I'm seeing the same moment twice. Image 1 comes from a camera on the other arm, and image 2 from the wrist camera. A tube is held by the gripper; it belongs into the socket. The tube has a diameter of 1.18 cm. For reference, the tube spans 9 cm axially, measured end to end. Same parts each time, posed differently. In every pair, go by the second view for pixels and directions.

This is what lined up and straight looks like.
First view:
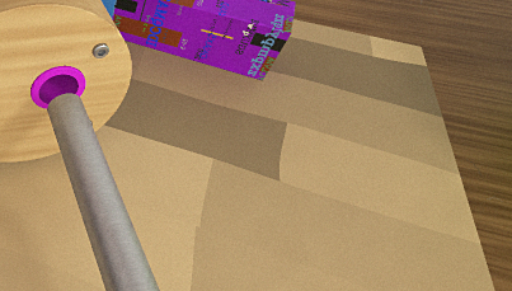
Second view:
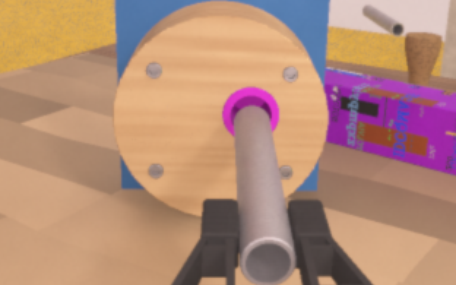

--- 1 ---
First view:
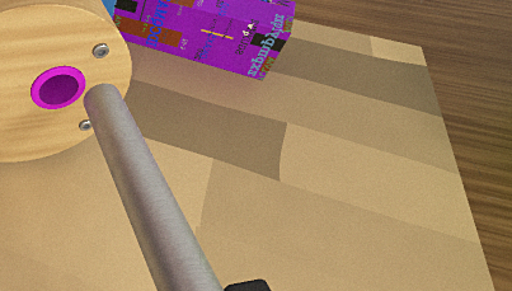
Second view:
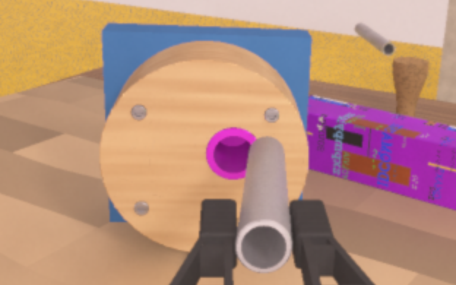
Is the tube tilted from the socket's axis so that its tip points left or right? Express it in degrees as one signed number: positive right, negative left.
+3
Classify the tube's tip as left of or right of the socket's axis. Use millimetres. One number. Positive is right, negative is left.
+11
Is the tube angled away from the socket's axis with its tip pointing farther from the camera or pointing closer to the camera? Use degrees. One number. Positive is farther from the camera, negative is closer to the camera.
+9
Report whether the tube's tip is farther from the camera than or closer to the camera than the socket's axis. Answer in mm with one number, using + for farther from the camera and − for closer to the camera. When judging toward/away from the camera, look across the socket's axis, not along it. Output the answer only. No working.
-4

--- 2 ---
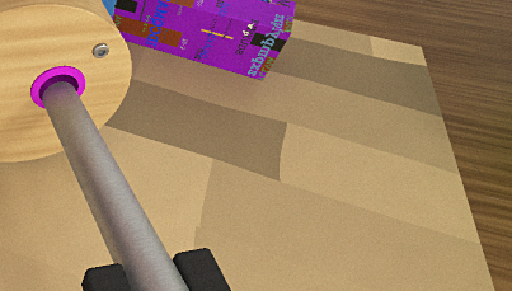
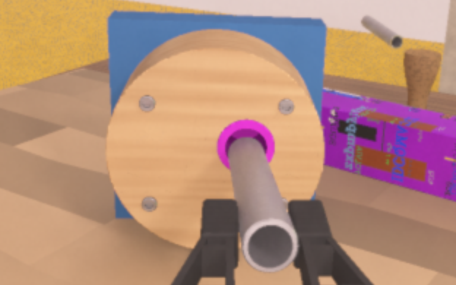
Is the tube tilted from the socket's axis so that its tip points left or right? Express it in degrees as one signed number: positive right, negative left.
-2
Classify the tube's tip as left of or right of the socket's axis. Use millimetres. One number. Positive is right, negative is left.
0
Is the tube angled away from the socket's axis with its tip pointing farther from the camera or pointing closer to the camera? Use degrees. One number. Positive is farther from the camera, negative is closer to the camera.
+9
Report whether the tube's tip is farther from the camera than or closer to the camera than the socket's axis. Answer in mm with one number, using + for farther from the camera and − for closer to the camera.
+2

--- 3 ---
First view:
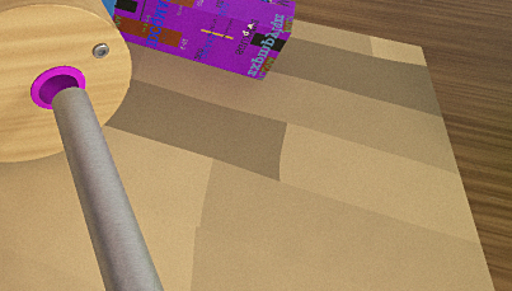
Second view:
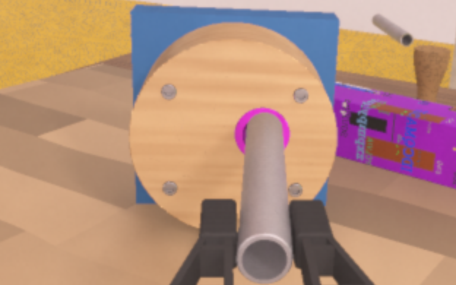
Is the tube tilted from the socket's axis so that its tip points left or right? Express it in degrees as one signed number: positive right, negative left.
+2
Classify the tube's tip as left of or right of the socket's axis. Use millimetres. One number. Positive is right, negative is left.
+1
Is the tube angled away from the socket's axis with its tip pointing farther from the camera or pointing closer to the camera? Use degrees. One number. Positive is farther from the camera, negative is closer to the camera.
+2
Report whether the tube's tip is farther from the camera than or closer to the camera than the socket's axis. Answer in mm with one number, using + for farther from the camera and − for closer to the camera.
-6
